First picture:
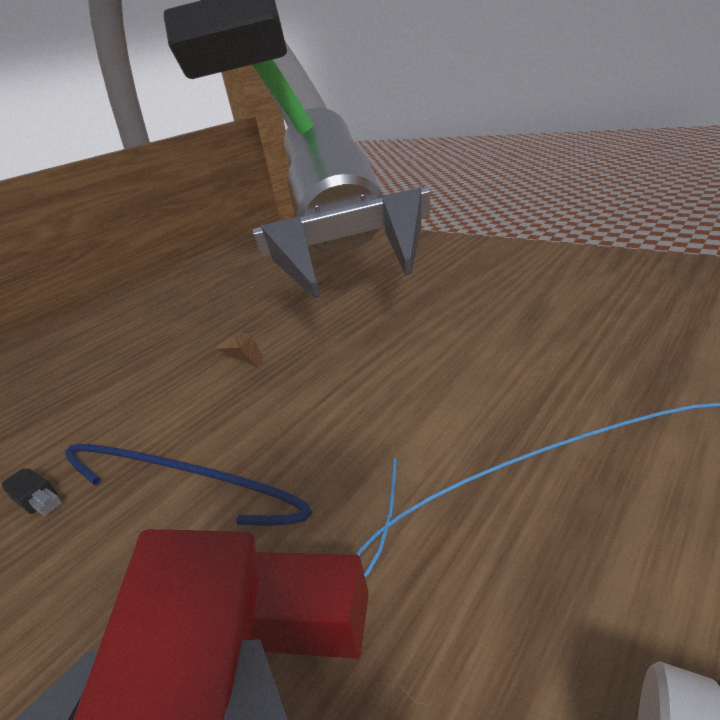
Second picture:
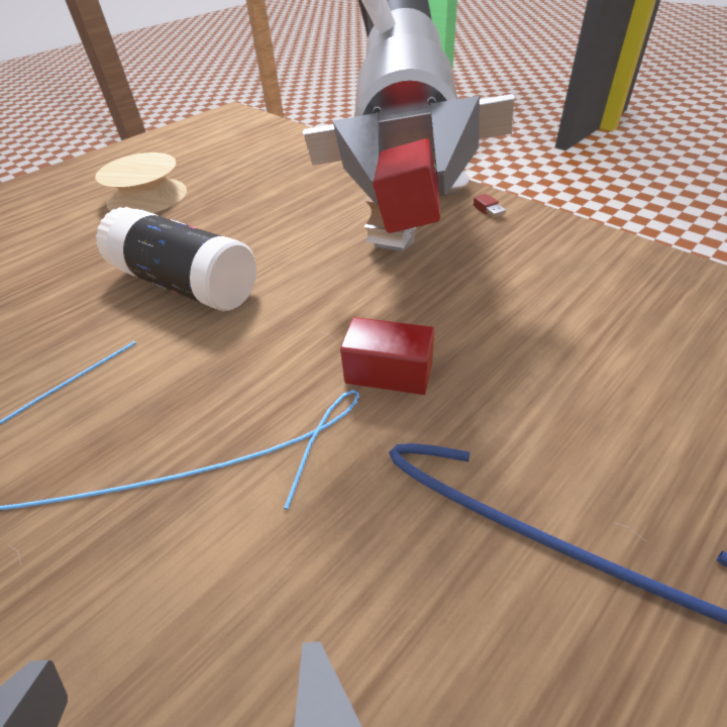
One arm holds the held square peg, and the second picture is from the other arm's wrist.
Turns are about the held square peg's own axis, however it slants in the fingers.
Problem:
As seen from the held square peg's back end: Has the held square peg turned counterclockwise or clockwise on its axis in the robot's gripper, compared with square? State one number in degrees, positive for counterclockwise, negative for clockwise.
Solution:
-6.9

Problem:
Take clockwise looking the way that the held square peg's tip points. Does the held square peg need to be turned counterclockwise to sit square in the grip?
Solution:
Yes

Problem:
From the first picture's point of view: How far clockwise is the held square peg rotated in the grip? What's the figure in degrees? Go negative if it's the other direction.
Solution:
6.9

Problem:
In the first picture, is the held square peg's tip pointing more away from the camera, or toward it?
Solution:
Away
